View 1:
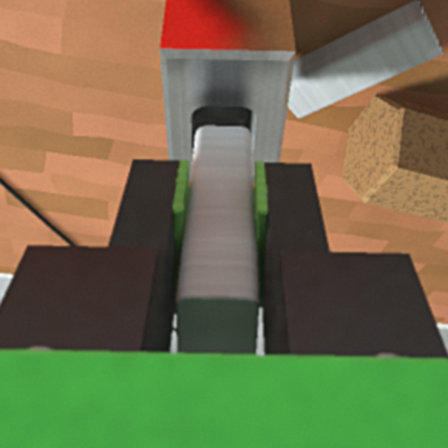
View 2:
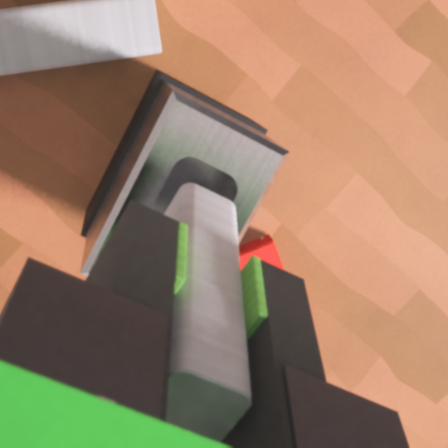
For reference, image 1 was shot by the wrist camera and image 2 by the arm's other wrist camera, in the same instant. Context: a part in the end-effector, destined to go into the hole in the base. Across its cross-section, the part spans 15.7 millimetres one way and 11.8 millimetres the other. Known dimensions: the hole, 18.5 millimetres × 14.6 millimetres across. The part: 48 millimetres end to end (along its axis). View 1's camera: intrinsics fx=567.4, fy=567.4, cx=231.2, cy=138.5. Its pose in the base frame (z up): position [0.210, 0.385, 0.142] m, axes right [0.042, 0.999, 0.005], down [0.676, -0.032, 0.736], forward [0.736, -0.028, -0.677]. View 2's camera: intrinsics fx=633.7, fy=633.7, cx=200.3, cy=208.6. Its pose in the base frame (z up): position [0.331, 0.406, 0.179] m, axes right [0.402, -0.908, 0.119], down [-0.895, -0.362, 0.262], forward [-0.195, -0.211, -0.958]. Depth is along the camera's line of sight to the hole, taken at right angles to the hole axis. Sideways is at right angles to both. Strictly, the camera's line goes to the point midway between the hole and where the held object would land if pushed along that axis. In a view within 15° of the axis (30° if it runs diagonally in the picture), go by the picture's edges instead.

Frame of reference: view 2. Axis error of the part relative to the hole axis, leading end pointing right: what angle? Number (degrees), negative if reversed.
12

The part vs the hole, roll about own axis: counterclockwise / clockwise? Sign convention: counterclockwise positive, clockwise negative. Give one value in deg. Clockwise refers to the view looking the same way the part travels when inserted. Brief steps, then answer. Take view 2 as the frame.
Across its leading end, its midline runs from [166, 210] to [219, 234]
Matched to the hole, that would run from [166, 209] to [219, 235]
So it's rolled about 0°
Answer: 0

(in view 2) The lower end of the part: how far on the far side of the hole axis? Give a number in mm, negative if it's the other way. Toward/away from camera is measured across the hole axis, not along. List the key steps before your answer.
View 2: leading end at [193, 222], hole at [192, 205]
View 1: leading end at [223, 157], hole at [223, 135]
Let g be the gap along the axis, d the offset away from view 2's camera, and s the offset to the right in view 2
s ≈ -1.0 mm
In view 2 it looks 3.1 mm out along the axis: 0.28 g + 0.96 d + 0.01 s = 3.1
In view 1 it looks 4.8 mm out along the axis: 0.73 g - 0.46 d + 0.5 s = 4.8
Solving: g = 7.9 mm, d = 0.9 mm
Answer: 0.9

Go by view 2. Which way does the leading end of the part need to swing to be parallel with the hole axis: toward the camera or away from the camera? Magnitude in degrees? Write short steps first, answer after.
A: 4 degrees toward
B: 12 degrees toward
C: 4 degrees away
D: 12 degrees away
Leading end at [193, 222]
30 mm back along its center line: [190, 325]
If it were straight, that would be at [214, 279]
The difference has a component of 37.4 px away from the camera
At about 6.07 px/mm, that's 37.4 / 6.07 = 6.2 mm
Its rear end leans asin(6.2 / 30) = 12° that way, so its leading end points toward the camera
Answer: D
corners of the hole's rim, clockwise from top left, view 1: [190, 105], [257, 106], [252, 161], [192, 160]
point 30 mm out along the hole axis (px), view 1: [222, 248]
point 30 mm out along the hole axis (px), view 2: [211, 254]
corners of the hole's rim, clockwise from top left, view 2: [181, 150], [244, 182], [202, 258], [140, 229]
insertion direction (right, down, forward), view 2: [-0.12, -0.26, 0.96]
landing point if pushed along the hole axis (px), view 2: [189, 211]
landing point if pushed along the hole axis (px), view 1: [223, 131]
